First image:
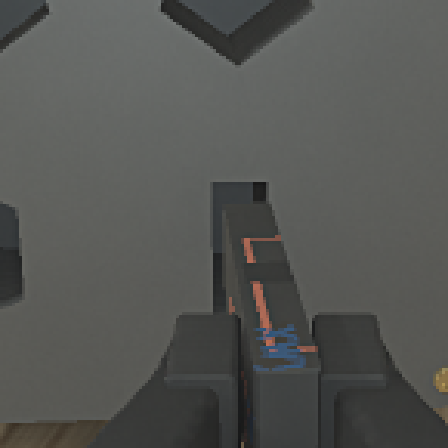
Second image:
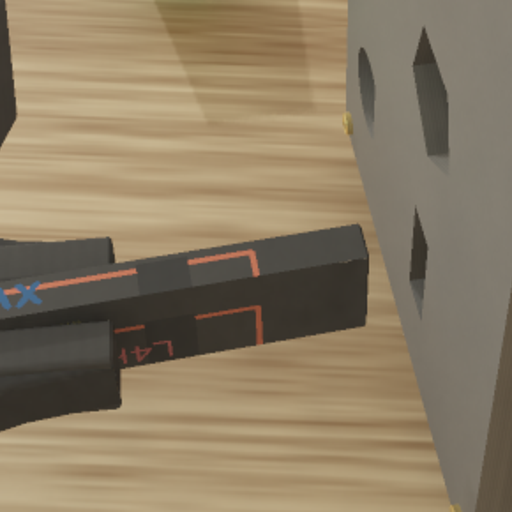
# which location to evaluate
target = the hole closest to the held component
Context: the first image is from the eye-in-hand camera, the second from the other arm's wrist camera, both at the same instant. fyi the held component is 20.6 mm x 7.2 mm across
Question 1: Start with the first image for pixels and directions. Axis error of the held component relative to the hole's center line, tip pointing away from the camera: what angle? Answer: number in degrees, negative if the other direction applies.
0
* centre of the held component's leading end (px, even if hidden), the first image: (247, 265)
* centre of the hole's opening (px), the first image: (240, 248)
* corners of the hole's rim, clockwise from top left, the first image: (211, 182), (267, 181), (267, 312), (213, 313)
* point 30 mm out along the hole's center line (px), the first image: (252, 311)
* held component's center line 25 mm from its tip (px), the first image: (259, 321)
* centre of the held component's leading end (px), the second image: (363, 275)
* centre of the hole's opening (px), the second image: (418, 264)
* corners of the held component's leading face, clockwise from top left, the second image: (361, 226), (369, 256), (366, 322), (358, 293)
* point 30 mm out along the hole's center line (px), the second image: (248, 293)
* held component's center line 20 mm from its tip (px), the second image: (249, 294)
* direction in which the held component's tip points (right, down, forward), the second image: [0.97, -0.14, 0.18]
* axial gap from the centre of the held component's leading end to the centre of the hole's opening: 9.9 mm
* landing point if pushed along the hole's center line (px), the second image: (419, 266)
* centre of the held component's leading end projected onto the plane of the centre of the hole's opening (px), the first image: (243, 247)
